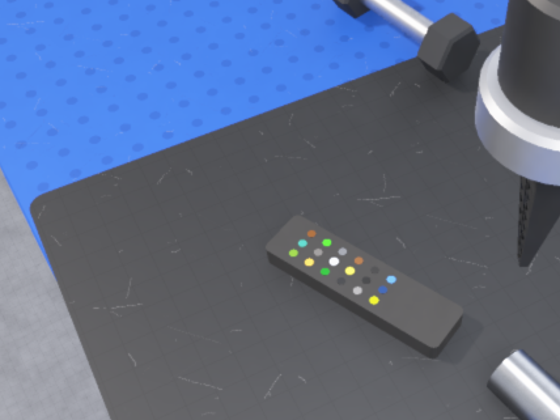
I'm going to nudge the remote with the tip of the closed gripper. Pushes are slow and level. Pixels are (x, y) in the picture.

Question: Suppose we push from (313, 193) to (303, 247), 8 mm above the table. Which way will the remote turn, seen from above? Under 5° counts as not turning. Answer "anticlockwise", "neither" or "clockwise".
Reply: anticlockwise
